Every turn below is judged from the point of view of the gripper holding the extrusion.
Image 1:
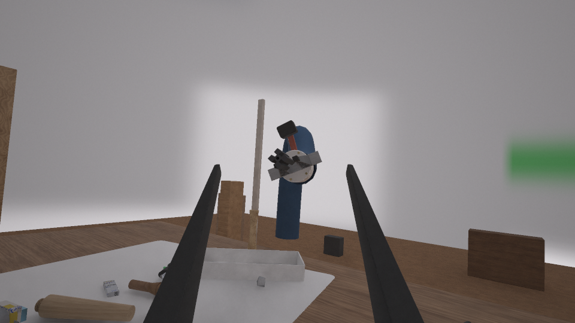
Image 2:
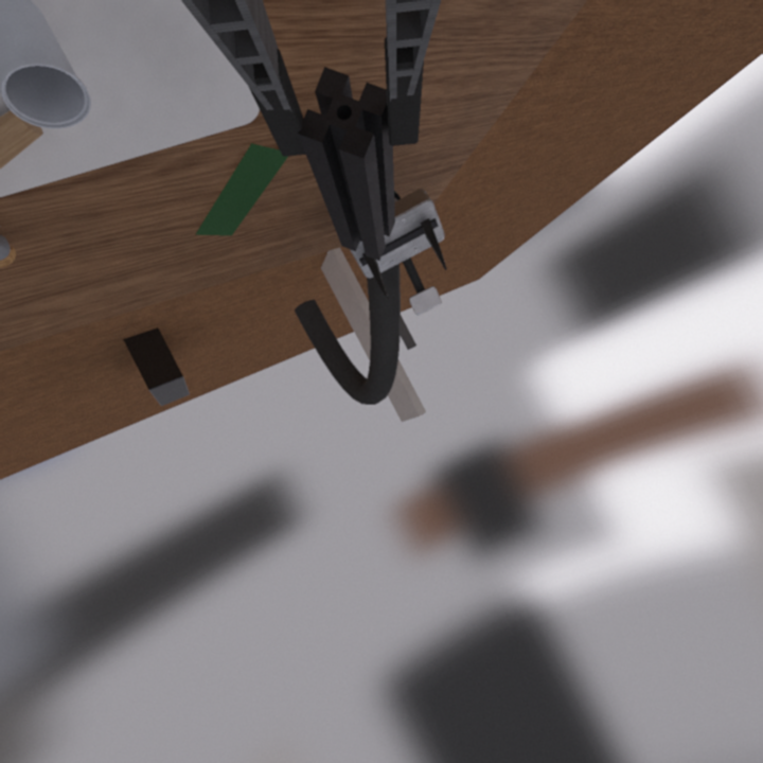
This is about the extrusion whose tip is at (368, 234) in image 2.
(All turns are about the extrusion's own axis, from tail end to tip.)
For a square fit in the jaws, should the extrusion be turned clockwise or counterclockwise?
counterclockwise
